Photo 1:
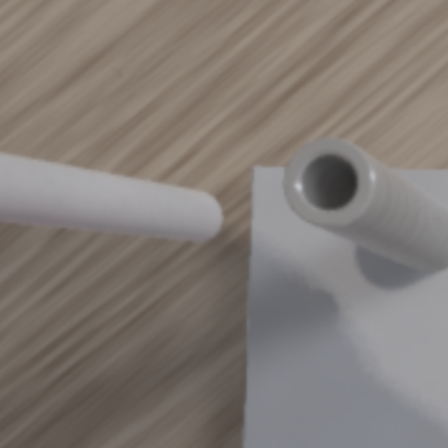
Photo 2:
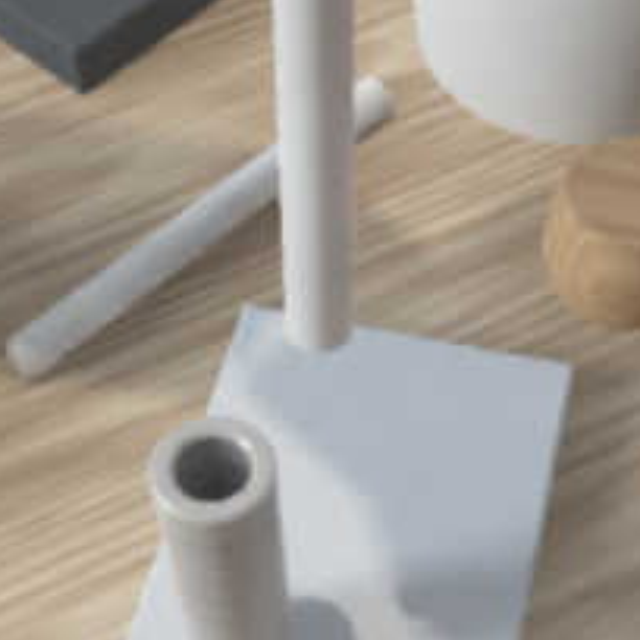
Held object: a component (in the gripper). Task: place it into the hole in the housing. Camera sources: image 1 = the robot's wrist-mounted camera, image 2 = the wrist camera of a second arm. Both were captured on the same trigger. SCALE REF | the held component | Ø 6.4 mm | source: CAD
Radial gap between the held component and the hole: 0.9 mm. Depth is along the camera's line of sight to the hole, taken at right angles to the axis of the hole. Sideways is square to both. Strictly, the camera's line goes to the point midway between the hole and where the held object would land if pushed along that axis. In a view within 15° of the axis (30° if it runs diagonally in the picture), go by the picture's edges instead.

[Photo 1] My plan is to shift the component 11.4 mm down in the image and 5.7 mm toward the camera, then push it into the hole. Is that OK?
No. That move goes the wrong way. Tilt the component's back end 6° up in the image and 3° away from the camera, pivoting on its leading end. Move the component 11.4 mm up in the image and 5.7 mm toward the camera. Then guide it straight in.
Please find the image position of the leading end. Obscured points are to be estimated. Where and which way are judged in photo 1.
[200, 216]
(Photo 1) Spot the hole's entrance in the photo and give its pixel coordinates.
[327, 181]
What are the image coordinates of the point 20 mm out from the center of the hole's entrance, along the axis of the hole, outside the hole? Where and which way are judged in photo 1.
[256, 142]
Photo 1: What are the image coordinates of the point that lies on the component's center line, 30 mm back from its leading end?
[34, 192]
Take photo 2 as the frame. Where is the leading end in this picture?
[319, 335]
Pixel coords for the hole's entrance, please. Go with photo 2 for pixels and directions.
[212, 466]
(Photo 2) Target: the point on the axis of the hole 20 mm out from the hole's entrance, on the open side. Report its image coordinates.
[193, 347]
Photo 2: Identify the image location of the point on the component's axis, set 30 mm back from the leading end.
[315, 77]
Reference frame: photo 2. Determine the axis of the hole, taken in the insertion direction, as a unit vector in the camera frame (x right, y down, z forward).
[-0.03, 0.54, 0.84]
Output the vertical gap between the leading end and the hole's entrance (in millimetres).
14.4 mm
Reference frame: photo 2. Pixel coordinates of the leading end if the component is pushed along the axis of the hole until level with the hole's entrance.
[324, 419]
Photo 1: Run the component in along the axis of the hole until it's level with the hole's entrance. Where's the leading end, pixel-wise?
[257, 237]
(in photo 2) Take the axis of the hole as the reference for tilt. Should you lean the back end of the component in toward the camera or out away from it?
toward
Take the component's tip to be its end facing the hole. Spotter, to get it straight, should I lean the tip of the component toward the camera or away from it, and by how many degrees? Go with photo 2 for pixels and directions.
Away from the camera, 7°
